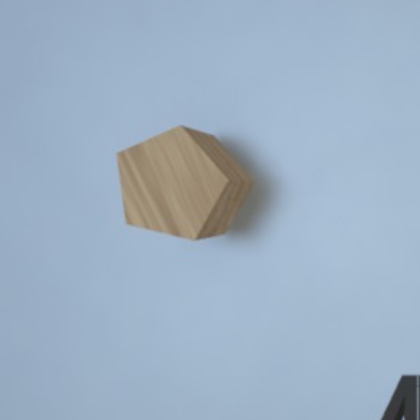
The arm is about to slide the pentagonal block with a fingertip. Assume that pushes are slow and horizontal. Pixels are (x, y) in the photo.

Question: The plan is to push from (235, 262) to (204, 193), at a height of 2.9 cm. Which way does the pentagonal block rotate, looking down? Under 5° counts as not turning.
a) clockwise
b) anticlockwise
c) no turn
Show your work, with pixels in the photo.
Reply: In the photo, it goes mostly up.
The center of mass is at (187, 185). Projected to the push's height, it's at (177, 185).
The push's line passes right of the center of mass.
Pushing up, right of the center of mass, turns it counterclockwise.
Answer: b
